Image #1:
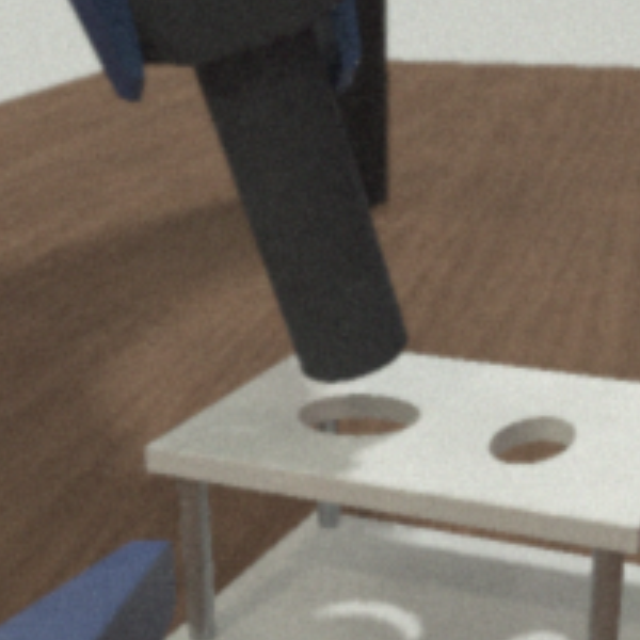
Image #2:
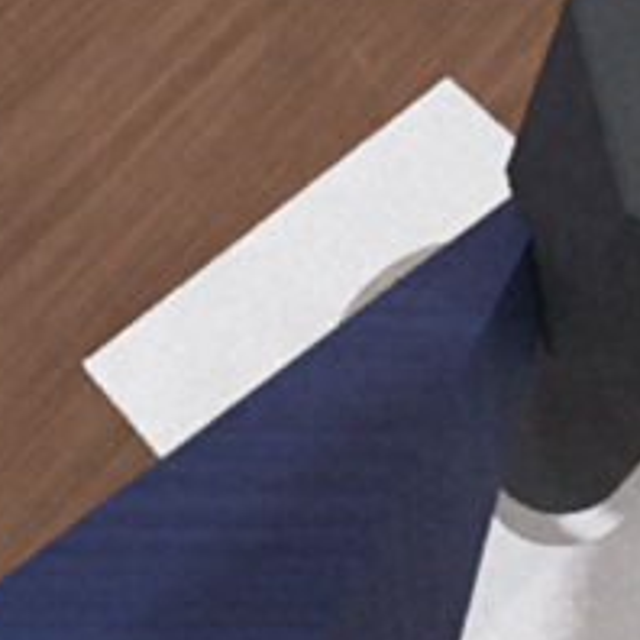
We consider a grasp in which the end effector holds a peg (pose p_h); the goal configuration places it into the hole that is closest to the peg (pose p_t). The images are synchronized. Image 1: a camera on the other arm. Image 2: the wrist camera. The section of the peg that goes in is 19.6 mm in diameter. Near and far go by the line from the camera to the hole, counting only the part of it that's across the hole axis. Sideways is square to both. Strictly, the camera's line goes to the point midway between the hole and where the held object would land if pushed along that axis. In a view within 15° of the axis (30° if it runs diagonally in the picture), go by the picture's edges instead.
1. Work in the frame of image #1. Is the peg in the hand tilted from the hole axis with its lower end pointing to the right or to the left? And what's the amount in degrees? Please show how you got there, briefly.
Lower end at [356, 357]
50 mm back along its center line: [261, 73]
If it were straight, that would be at [354, 52]
The difference has a component of 91.9 px to the left
At about 6.38 px/mm, that's 91.9 / 6.38 = 14.4 mm
Its top leans asin(14.4 / 50) = 17° that way, so its lower end points to the right
Answer: right, 17 degrees
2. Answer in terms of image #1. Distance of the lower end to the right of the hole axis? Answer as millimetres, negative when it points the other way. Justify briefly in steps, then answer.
Lower end at [356, 357], hole at [359, 414]
Gap along the axis ≈ 10.4 mm
Pushed straight in, it lands at [356, 414]
Its miss has a component of 2.2 px to the left
Scale that way ≈ 5.64 px/mm
Offset = 2.2 / 5.64 = 0.4 mm
Answer: -0.4
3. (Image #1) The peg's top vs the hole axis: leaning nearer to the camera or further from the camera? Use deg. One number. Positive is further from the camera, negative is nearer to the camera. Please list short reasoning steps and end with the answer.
If it were straight, the peg would be seen about 73° from end-on
It's seen about 67° from end-on
Its top leans 73 - 67 = 6° nearer to the camera, so its lower end points further from the camera
Answer: -6
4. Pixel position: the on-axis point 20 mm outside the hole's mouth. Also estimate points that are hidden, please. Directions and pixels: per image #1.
[358, 303]
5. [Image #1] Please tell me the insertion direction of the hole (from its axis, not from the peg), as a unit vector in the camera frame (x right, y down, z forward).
[0.00, 0.90, 0.44]
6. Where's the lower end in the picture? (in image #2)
[557, 439]
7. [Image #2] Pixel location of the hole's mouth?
[563, 463]
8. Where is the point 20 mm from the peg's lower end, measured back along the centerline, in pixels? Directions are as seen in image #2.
[593, 384]
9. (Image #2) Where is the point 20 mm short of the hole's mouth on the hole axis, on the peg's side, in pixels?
[544, 412]
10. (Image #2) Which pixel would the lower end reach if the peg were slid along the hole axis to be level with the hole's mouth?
[565, 463]
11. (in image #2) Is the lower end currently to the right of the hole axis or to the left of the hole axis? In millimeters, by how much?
right, 0.3 mm
